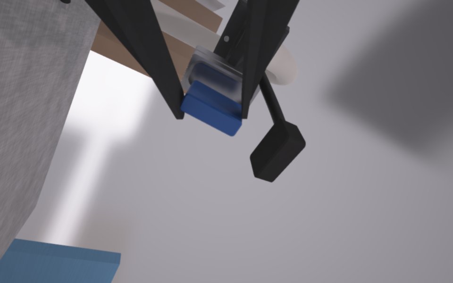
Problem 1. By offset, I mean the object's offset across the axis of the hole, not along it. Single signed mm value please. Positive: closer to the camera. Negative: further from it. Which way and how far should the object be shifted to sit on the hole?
5.1
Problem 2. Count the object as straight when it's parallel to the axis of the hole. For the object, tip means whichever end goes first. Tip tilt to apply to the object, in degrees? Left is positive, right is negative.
+4.6°
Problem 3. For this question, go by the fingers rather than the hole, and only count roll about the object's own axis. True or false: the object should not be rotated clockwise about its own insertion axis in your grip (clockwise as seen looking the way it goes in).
True
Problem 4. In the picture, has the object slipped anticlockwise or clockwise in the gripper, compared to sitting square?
clockwise
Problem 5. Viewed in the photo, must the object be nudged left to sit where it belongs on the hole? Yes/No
No
